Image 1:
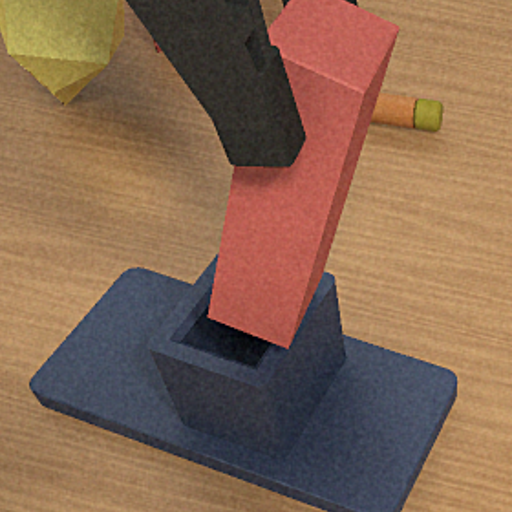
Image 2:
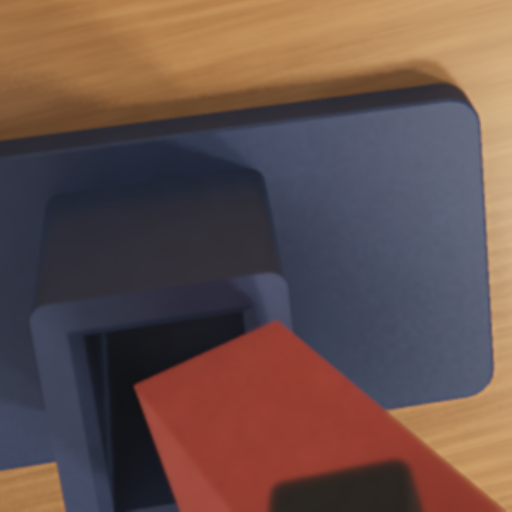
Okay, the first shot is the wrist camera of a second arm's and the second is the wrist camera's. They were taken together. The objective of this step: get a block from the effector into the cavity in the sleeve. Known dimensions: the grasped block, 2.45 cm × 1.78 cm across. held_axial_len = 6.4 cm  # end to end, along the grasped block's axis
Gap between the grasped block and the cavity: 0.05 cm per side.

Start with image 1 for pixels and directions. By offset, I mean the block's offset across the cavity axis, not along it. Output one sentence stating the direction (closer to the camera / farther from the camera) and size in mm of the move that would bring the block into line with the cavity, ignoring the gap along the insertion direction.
Move it 4 mm farther from the camera.
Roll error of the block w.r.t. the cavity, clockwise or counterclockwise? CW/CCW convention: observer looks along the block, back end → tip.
Counterclockwise
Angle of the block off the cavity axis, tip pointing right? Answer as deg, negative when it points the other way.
-19
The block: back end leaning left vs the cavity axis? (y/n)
No
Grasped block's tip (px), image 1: (267, 297)
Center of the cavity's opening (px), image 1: (244, 310)
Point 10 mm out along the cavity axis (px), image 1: (236, 279)
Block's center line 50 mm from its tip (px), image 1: (314, 106)
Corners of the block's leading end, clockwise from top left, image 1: (247, 248), (321, 278), (288, 350), (207, 318)
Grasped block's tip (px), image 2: (237, 443)
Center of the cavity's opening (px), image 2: (177, 421)
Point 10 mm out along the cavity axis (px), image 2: (180, 471)
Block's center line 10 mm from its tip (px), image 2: (266, 476)
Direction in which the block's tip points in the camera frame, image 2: [-0.40, -0.14, 0.91]
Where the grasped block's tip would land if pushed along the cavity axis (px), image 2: (234, 410)
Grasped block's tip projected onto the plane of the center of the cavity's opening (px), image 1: (272, 317)
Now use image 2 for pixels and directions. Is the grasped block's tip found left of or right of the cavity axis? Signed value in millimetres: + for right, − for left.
7
